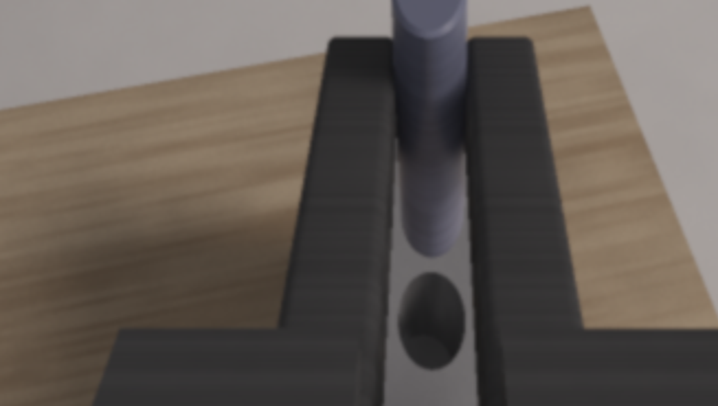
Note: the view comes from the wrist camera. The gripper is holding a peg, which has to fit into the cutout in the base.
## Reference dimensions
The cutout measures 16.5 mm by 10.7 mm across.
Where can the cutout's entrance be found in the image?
(431, 319)

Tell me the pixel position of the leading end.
(432, 212)

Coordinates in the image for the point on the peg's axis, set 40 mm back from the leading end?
(429, 42)

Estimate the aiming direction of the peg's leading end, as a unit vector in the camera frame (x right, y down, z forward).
[0.01, 0.66, 0.75]

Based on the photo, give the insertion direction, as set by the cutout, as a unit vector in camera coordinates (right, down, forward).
[-0.06, 0.65, 0.76]

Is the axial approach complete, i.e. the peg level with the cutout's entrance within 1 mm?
No

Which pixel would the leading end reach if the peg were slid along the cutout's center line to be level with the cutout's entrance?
(420, 312)

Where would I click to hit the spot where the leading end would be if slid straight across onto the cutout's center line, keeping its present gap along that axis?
(444, 221)

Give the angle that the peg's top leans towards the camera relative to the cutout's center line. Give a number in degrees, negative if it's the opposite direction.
-0.1

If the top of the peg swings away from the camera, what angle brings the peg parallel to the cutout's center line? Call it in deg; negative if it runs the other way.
-0.1

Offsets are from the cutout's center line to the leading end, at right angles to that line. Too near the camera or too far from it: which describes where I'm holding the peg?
Too far from it.

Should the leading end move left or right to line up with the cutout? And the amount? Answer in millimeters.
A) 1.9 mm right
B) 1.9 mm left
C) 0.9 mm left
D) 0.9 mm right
A

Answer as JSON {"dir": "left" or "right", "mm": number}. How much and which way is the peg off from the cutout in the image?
{"dir": "left", "mm": 1.9}

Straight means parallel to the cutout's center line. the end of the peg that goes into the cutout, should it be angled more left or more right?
left

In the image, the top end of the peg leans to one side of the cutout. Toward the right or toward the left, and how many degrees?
Toward the left, 3.8°
